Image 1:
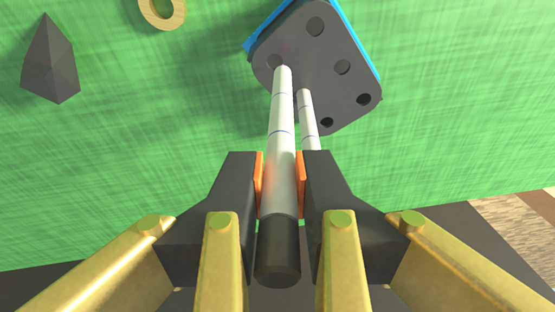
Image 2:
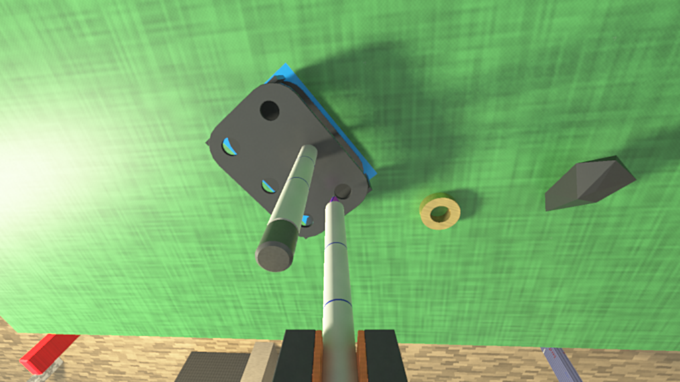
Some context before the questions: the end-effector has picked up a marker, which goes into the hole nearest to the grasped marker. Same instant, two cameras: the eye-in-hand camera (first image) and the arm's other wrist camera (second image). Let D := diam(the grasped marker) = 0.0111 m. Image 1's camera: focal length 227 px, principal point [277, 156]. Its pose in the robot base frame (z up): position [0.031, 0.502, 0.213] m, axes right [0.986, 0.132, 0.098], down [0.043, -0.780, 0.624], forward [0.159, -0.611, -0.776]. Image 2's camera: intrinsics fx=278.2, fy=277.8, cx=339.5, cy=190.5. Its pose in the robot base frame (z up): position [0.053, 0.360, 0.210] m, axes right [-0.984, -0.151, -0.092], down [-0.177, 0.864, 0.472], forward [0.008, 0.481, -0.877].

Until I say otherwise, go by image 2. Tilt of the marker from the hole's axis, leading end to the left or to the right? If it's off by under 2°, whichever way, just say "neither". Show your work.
Leading end at [334, 195]
50 mm back along its center line: [335, 240]
If it were straight, that would be at [333, 235]
The difference has a component of 1.7 px to the right
At about 1.94 px/mm, that's 1.7 / 1.94 = 0.9 mm
Its rear end leans asin(0.9 / 50) = 1° that way, so its leading end points to the left
Answer: neither
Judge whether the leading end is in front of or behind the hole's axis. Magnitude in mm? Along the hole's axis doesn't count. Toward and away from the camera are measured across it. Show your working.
Image 2: leading end at [334, 195], hole at [342, 191]
Image 1: leading end at [282, 64], hole at [274, 62]
Let g be the gap along the axis, d the offset away from image 2's camera, and s the offset to the right in image 2
s ≈ -5.9 mm
In image 2 it looks 2.2 mm out along the axis: 0.4 g + 0.92 d + 0.04 s = 2.2
In image 1 it looks 1.5 mm out along the axis: 0.37 g - 0.93 d + 0.08 s = 1.5
Solving: g = 5.7 mm, d = 0.2 mm
Answer: Behind, 0.2 mm
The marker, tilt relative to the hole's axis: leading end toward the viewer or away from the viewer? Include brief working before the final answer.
Leading end at [334, 195]
50 mm back along its center line: [335, 240]
If it were straight, that would be at [333, 235]
The difference has a component of 5.6 px away from the viewer
At about 1.65 px/mm, that's 5.6 / 1.65 = 3.4 mm
Its rear end leans asin(3.4 / 50) = 4° that way, so its leading end points toward the viewer
Answer: Toward
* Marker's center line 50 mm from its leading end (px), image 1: [282, 95]
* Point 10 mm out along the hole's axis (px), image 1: [274, 67]
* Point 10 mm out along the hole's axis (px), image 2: [343, 197]
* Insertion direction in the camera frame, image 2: [-0.01, -0.39, 0.92]
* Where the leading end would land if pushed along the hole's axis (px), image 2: [334, 192]
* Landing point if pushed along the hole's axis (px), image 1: [282, 61]
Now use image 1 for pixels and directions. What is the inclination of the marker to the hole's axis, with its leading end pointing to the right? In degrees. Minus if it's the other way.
1
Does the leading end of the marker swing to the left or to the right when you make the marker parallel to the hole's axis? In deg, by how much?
Left, 1°
